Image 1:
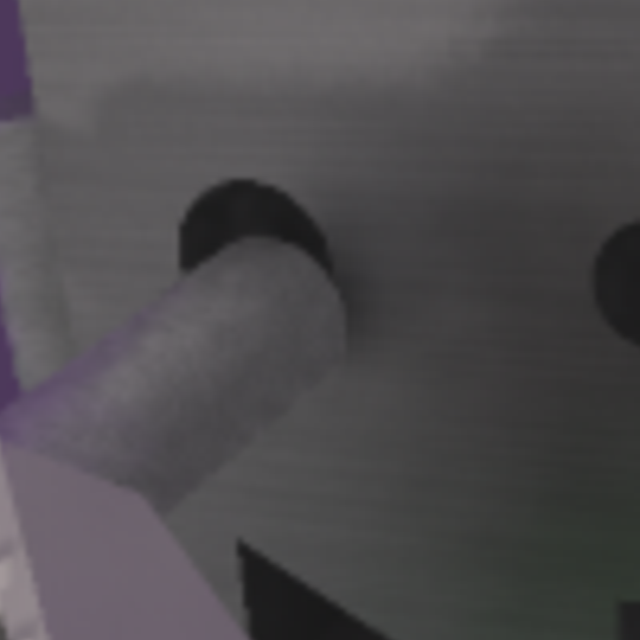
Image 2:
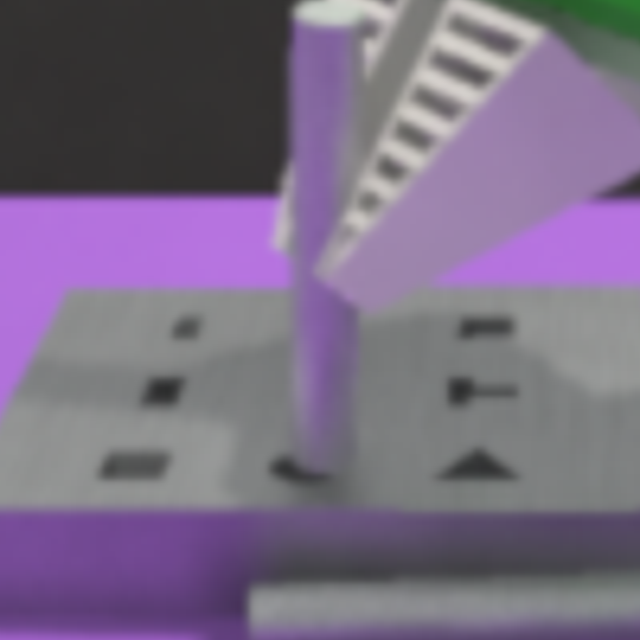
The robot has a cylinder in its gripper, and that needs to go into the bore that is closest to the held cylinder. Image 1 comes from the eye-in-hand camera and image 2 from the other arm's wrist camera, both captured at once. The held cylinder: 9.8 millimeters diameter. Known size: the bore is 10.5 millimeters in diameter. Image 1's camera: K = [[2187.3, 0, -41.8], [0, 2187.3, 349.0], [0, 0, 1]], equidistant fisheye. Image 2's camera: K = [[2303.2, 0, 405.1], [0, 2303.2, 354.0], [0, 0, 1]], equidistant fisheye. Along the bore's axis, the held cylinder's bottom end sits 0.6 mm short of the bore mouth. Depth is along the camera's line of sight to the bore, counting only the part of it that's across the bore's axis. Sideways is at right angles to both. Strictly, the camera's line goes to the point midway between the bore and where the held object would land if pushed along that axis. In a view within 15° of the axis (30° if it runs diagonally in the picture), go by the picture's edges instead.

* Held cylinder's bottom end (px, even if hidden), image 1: [279, 309]
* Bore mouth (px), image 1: [254, 262]
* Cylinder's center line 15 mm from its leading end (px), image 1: [140, 420]
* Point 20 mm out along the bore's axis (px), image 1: [84, 392]
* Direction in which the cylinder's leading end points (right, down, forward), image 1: [0.61, -0.42, 0.67]
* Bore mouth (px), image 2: [304, 467]
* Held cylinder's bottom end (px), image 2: [323, 458]
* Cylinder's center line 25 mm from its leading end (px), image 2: [325, 306]
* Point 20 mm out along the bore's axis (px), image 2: [298, 341]
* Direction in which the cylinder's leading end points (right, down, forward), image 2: [-0.03, 0.88, 0.47]
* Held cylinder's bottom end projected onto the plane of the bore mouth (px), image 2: [323, 462]
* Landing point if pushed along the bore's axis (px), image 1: [283, 305]
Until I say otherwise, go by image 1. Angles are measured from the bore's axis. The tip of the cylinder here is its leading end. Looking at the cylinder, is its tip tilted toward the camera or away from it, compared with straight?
toward
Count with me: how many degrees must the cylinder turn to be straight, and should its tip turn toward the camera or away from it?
6 degrees, away from the camera.
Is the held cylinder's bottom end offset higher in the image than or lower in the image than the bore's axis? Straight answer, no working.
Lower
